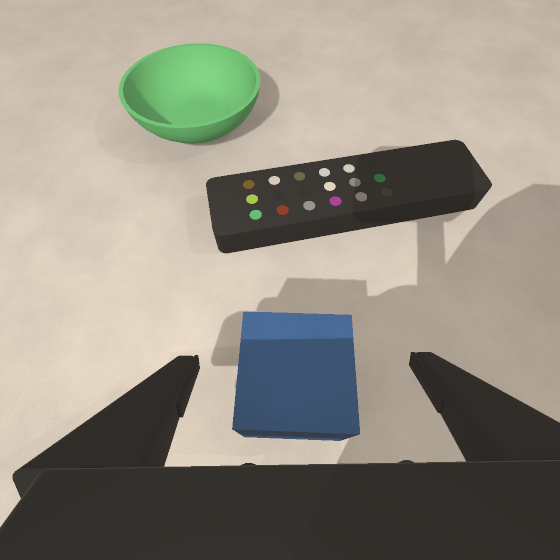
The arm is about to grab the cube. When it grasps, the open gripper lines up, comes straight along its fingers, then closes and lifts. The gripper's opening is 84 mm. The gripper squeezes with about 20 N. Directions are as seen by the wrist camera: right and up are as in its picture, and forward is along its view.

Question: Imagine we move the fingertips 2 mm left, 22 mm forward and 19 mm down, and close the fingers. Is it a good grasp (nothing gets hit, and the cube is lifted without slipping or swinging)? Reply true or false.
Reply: true

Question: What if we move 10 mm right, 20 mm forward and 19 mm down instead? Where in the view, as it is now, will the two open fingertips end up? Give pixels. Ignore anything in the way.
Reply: [231, 392] and [413, 389]

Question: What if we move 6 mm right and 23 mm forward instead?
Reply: [224, 349] and [403, 346]

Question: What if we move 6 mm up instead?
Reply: [199, 347] and [409, 343]
